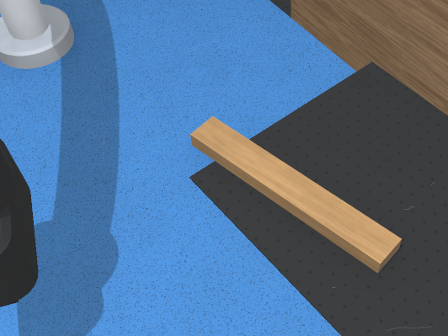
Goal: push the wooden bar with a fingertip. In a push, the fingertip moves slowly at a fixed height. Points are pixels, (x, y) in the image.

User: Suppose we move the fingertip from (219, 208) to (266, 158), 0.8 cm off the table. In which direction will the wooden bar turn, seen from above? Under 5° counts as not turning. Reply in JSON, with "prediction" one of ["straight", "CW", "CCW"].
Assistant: {"prediction": "CW"}
